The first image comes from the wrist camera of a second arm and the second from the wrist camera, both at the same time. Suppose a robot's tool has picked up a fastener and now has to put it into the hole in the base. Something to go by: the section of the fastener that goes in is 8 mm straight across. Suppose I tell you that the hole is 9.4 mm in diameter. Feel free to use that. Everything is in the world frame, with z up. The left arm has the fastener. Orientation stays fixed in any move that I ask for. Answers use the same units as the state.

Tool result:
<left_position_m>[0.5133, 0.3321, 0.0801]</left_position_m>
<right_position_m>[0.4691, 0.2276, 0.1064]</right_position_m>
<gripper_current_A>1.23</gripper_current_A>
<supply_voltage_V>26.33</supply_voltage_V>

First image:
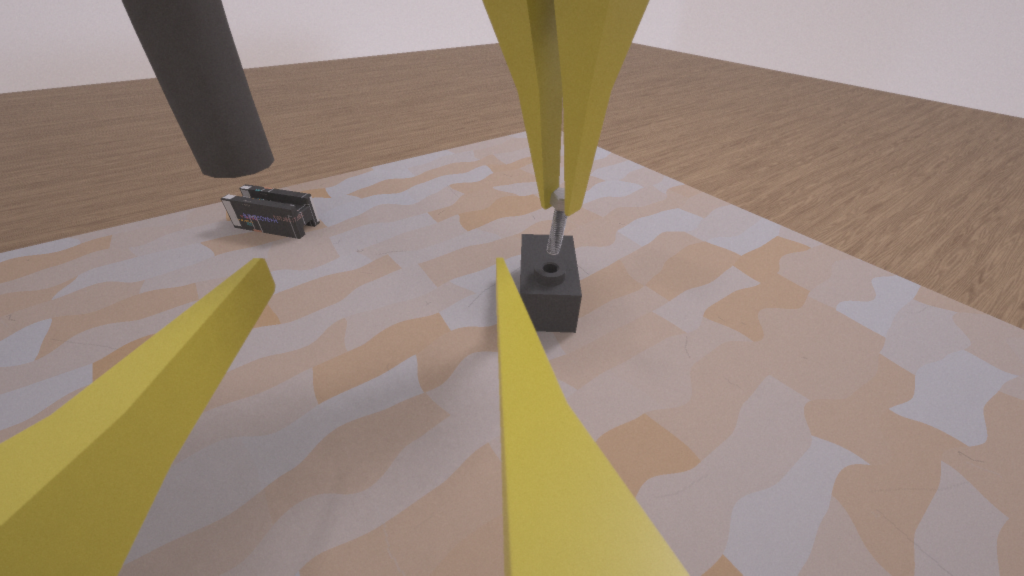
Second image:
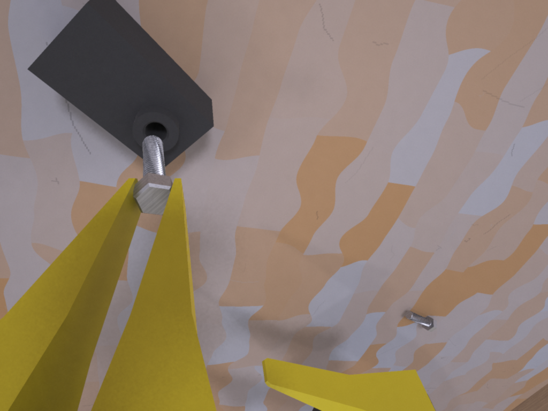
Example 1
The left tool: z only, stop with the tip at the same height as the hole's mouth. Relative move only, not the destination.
[0.0000, 0.0000, -0.0115]
